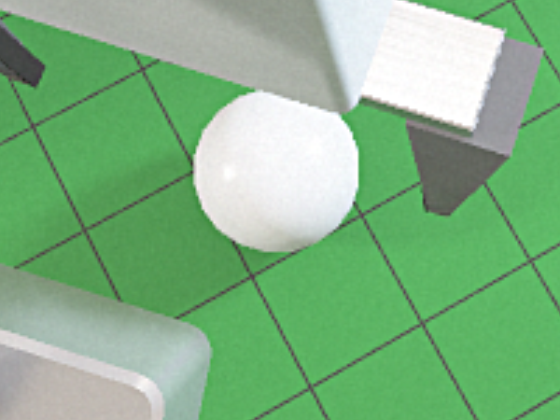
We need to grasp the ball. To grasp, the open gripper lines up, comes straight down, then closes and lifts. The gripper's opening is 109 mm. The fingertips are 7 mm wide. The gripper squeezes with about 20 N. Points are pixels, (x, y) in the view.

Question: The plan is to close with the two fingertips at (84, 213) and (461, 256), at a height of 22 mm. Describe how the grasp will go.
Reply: A finger catches its edge, and pushes it aside.
